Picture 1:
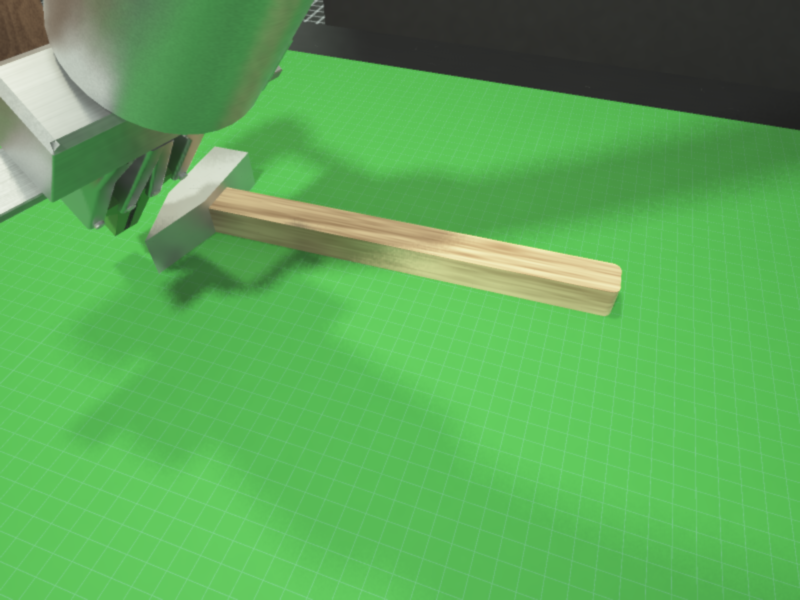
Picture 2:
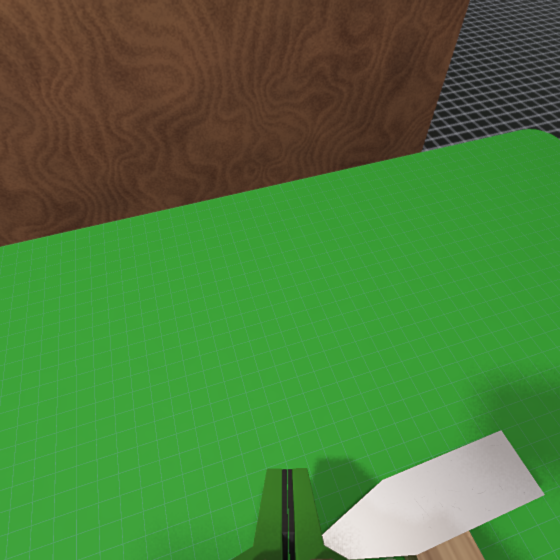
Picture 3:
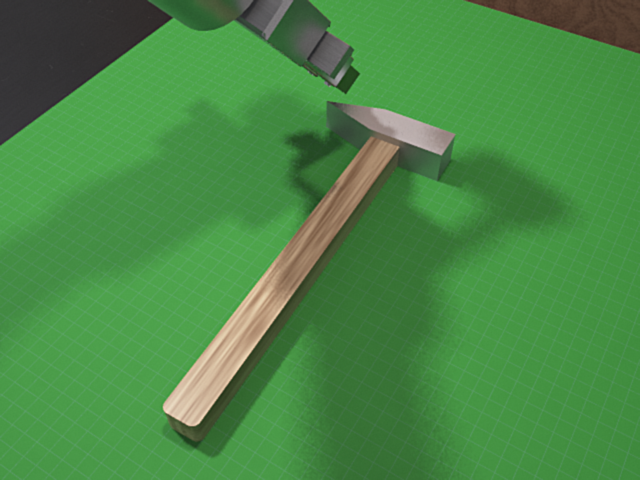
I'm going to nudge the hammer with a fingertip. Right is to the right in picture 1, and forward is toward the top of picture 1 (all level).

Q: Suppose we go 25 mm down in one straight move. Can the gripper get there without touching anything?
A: No.
